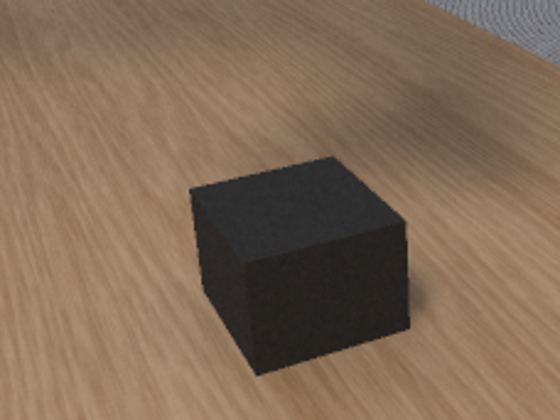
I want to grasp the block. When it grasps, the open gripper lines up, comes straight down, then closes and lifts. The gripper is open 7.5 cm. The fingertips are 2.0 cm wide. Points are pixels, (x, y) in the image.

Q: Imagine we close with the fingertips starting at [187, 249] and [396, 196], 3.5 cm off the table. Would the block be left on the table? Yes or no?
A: No
